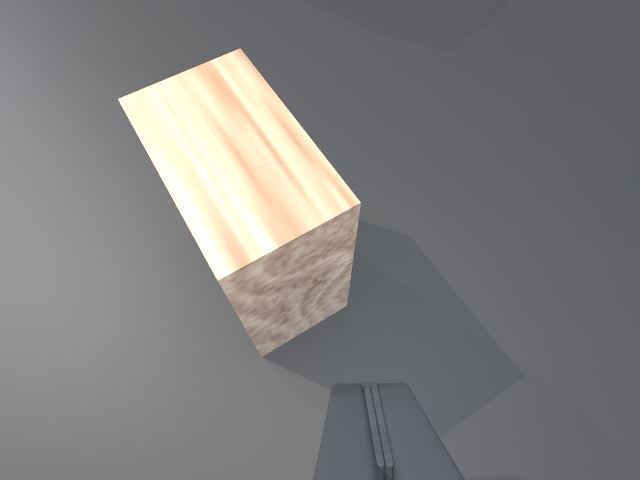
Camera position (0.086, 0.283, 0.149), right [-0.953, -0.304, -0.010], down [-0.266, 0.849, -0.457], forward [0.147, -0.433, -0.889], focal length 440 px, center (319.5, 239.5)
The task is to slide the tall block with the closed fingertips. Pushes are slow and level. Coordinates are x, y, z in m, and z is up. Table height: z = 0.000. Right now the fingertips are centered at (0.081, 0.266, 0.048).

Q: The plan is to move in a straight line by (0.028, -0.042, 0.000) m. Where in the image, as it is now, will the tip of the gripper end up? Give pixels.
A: (309, 204)

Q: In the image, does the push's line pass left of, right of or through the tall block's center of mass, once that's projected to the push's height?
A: Right of it

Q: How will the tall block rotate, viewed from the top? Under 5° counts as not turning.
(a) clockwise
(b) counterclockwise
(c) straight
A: b

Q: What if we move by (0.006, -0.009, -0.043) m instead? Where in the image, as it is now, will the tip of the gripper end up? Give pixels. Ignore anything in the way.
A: (347, 378)

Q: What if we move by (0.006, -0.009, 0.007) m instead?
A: (356, 334)
